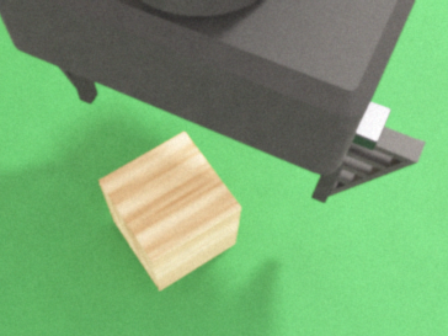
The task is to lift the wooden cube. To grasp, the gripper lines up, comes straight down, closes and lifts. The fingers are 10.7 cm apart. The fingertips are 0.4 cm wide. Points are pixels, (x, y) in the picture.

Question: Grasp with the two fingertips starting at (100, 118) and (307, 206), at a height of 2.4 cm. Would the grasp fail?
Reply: Yes.
